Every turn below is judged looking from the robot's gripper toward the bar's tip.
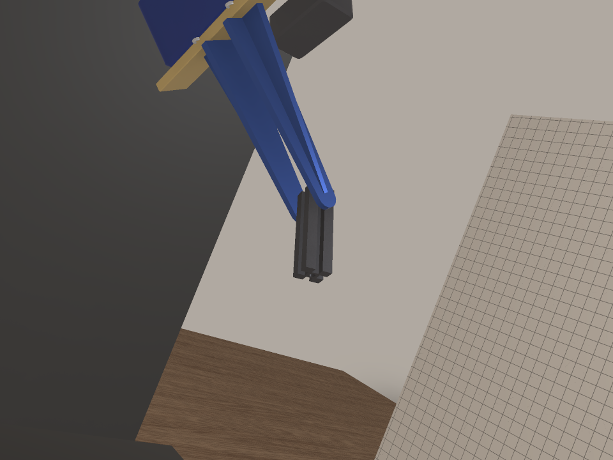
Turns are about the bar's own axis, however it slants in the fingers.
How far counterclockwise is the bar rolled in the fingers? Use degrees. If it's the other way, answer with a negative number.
-13

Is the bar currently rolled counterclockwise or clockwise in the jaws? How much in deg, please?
13° clockwise
